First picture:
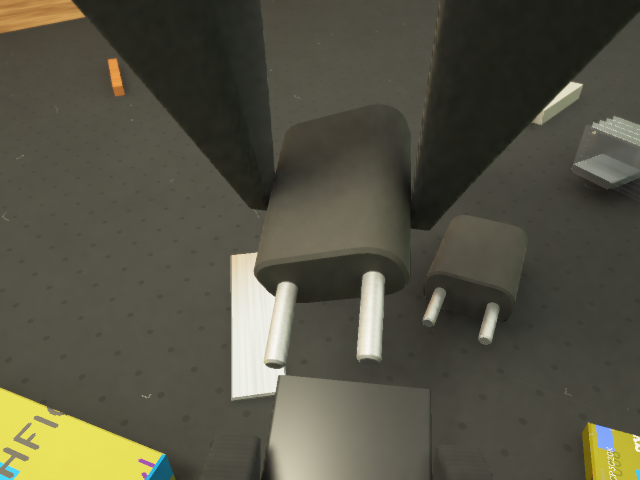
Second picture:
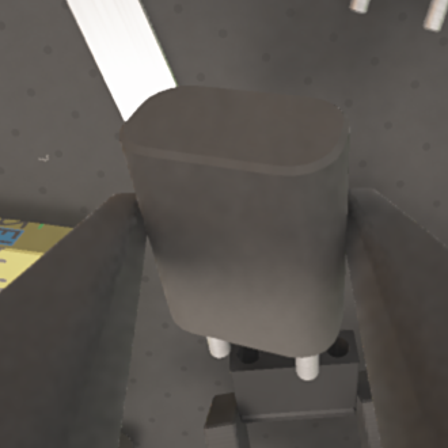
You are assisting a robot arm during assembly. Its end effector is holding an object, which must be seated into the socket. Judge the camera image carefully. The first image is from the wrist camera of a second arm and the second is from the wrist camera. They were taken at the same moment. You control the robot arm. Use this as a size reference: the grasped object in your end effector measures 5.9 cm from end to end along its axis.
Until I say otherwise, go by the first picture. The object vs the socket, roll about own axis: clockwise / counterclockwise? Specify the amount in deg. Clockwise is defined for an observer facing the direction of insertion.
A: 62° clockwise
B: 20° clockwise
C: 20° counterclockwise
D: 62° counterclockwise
B
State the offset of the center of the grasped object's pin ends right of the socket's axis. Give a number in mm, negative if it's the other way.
-6.6
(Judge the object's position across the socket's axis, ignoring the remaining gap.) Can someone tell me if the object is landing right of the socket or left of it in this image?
It's landing left of it.
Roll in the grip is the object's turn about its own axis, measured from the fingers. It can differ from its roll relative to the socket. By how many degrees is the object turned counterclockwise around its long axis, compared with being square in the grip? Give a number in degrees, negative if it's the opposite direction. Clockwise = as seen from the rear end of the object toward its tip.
-20
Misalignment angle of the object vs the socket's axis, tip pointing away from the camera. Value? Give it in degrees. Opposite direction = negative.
0
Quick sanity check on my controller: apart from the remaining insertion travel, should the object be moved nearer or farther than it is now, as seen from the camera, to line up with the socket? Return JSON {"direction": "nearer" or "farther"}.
{"direction": "farther"}
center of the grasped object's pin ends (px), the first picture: (319, 363)
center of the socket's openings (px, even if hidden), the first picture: (353, 389)
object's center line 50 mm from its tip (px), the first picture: (343, 165)
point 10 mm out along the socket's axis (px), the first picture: (356, 338)
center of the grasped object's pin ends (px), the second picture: (263, 360)
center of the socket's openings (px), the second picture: (292, 350)
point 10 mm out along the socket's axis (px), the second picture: (291, 322)
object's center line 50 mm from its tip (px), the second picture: (238, 173)
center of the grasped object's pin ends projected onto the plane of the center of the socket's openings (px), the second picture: (264, 368)
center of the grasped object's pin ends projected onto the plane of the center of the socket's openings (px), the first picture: (317, 379)
